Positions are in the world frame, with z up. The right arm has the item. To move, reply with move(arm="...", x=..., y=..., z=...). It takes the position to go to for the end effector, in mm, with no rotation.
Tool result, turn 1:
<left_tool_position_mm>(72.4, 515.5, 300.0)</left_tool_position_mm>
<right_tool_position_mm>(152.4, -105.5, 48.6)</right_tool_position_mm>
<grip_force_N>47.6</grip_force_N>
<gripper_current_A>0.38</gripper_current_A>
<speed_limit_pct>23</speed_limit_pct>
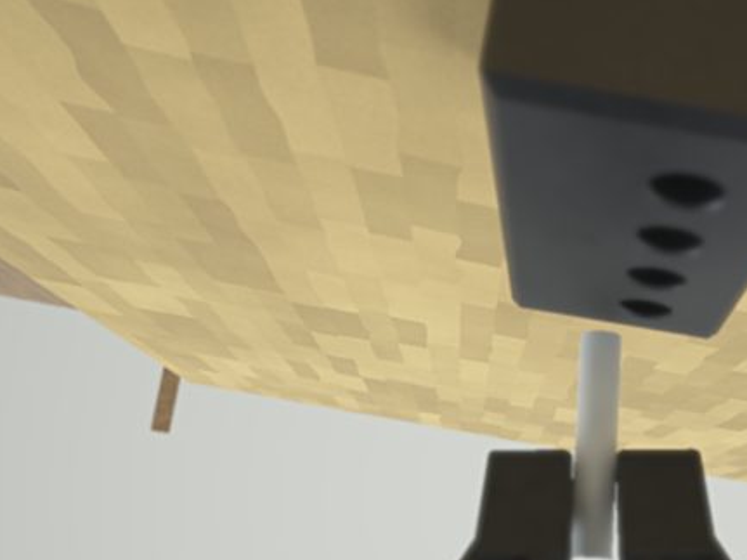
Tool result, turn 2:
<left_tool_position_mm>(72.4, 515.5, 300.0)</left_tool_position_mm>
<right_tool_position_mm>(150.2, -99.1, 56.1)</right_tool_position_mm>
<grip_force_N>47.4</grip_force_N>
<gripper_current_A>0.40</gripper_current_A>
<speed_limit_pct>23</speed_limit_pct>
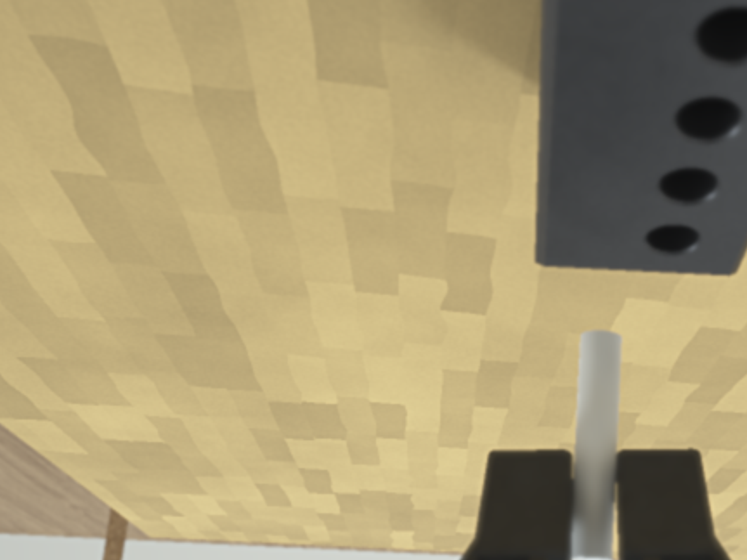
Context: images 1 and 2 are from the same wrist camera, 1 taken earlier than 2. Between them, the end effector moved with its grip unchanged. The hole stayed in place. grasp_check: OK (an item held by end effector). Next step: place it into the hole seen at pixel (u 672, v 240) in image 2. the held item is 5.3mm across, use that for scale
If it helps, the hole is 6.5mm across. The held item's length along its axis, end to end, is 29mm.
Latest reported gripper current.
0.40 A
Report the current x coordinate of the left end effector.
72.4 mm
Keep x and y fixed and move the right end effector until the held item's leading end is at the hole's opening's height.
move(arm="right", x=150.2, y=-99.1, z=46.2)
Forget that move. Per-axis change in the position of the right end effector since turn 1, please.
(-2.2, 6.4, 7.5)
